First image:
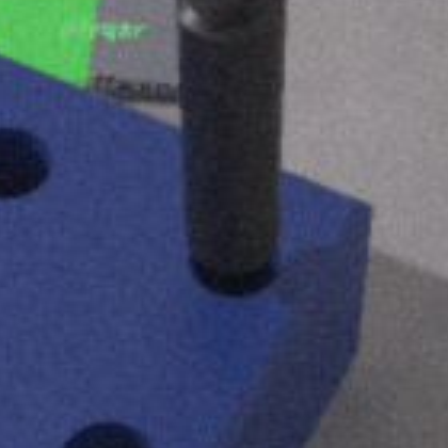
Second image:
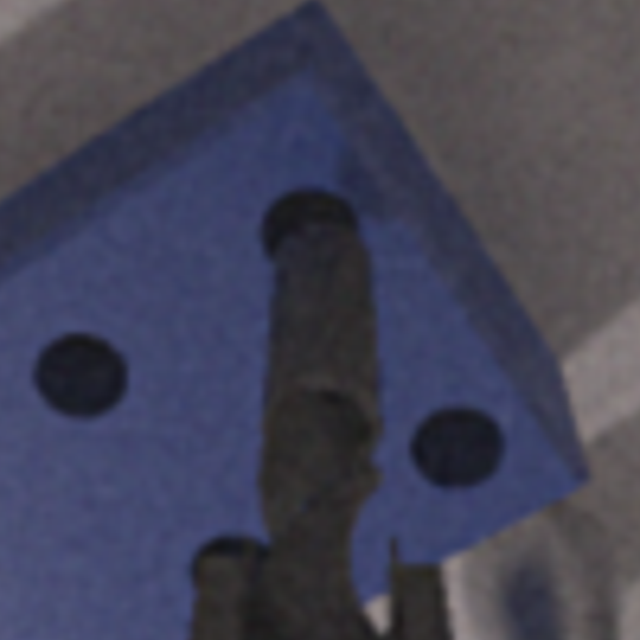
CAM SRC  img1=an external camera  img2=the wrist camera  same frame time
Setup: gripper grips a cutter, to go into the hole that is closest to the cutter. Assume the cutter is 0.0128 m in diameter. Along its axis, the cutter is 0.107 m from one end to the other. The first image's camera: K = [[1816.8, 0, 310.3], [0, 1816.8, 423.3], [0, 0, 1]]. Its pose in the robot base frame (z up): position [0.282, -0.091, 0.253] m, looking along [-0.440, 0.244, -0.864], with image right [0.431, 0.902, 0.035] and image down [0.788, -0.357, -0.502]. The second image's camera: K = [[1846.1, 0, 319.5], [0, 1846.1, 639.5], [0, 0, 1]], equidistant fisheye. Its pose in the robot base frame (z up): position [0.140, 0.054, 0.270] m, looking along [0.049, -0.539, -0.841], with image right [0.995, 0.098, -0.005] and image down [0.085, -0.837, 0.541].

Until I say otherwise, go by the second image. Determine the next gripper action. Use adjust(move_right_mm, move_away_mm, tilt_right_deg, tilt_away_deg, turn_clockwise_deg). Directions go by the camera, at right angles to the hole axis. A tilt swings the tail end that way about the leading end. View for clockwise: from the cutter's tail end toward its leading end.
adjust(-1.7, -1.5, 0, 0, 0)
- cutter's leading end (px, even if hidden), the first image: [232, 241]
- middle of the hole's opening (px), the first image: [235, 258]
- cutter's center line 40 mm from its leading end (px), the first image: [231, 41]
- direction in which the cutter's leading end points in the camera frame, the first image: [-0.03, 0.50, 0.86]
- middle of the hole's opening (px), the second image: [310, 235]
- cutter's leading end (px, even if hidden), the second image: [323, 266]
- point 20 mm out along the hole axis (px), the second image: [308, 291]
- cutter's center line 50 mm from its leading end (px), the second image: [321, 441]
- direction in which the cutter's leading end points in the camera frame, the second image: [0.01, -0.54, 0.84]
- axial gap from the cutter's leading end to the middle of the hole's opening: 7.4 mm
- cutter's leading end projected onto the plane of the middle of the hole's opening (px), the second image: [323, 245]
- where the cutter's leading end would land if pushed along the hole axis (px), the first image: [232, 271]
